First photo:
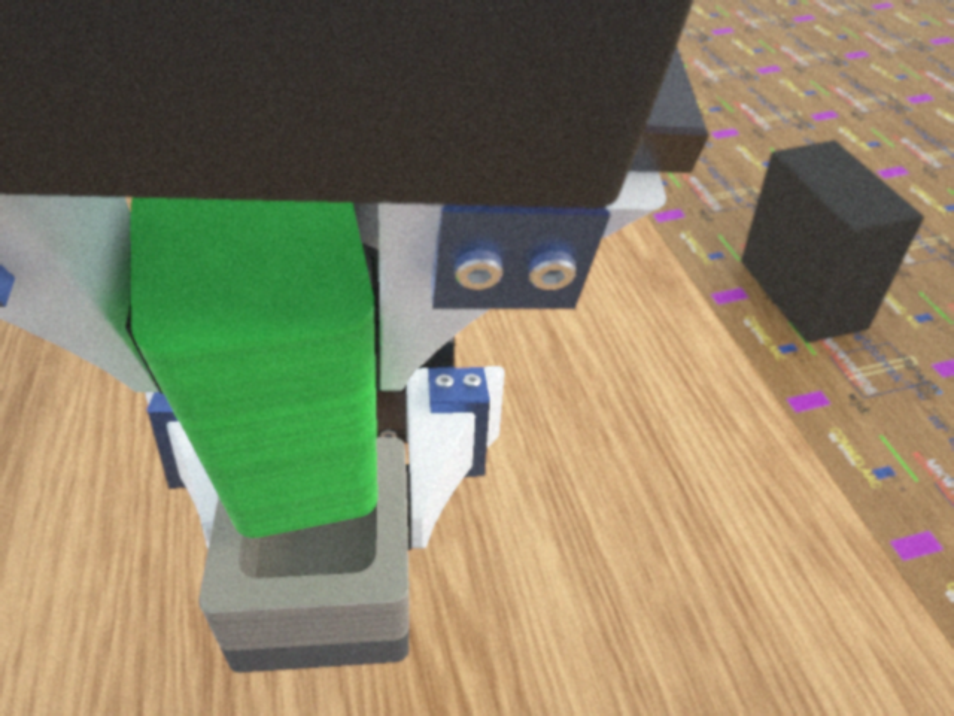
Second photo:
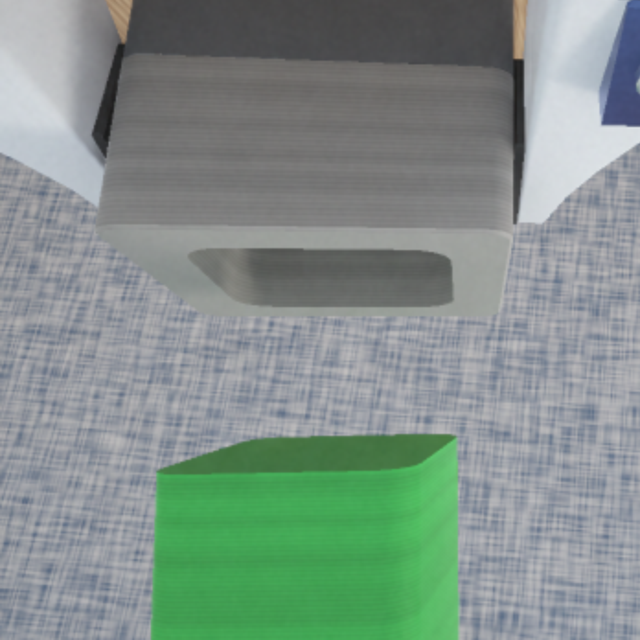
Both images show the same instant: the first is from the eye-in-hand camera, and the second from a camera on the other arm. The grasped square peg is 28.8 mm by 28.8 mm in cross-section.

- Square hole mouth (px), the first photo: (311, 515)
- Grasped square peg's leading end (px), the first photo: (300, 461)
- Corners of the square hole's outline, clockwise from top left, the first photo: (252, 464), (377, 459), (376, 572), (235, 579)
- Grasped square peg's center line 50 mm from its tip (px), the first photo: (268, 326)
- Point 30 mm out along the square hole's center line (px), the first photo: (296, 435)
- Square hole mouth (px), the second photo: (334, 281)
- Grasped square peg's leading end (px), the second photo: (322, 451)
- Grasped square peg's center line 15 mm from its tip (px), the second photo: (320, 581)
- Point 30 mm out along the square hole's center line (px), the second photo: (317, 530)
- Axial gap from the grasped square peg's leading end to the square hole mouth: 21 mm
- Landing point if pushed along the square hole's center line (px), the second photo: (334, 281)
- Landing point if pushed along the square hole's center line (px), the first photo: (311, 515)
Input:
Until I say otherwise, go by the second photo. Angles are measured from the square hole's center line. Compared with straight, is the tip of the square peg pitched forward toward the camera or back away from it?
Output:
The tip is pitched forward toward the camera.
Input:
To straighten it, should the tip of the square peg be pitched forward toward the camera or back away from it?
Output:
The tip should be pitched back away from the camera.
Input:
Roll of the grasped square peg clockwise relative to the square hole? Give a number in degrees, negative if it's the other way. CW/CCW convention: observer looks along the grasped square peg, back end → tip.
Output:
-10
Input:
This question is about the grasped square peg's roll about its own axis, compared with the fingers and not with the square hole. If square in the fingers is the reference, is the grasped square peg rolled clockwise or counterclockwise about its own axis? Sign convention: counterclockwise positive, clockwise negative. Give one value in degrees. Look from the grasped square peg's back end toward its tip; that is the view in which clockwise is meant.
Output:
10
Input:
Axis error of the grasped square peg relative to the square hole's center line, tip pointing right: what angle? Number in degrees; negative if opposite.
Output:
-3
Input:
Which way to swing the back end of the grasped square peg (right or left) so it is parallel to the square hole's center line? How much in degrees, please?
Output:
Left, 3°
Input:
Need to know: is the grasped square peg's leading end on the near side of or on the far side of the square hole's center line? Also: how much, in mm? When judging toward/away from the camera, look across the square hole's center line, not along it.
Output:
0 mm
